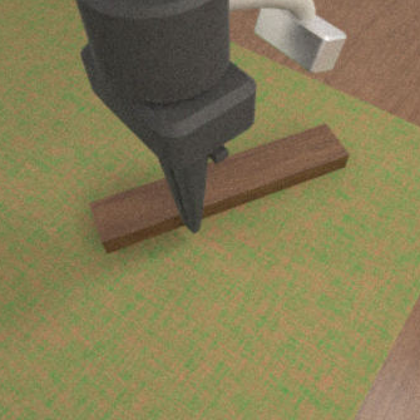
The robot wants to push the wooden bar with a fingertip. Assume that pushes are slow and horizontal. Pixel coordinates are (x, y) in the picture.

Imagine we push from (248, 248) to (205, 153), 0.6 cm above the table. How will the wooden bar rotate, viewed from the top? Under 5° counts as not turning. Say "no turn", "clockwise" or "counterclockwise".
clockwise
